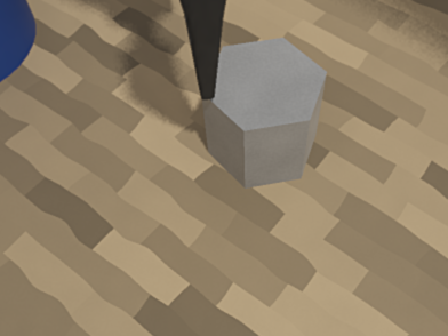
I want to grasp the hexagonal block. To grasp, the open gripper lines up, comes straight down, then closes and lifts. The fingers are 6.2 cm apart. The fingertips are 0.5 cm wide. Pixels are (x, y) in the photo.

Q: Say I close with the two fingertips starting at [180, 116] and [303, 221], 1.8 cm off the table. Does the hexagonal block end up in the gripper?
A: No
